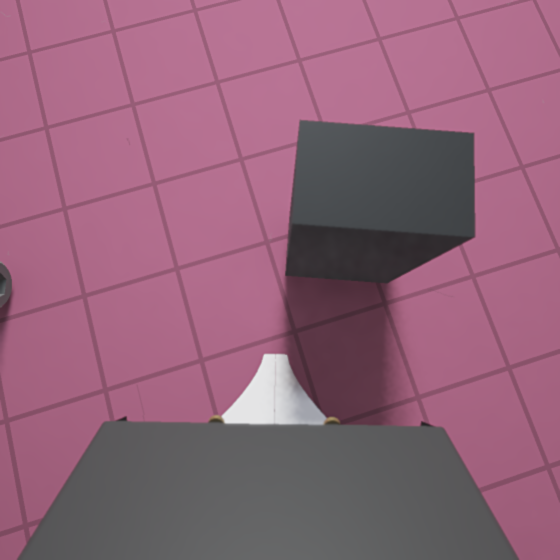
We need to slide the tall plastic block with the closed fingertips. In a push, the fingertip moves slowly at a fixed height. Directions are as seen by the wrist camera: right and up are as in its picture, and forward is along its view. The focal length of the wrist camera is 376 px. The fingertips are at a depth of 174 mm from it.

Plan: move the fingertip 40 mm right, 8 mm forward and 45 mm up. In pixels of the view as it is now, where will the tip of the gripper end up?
[358, 261]

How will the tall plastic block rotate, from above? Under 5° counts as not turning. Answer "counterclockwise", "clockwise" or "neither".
counterclockwise

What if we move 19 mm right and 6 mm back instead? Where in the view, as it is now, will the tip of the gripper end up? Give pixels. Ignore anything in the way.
[319, 360]

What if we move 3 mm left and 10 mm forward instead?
[269, 353]

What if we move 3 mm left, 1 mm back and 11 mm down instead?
[269, 382]
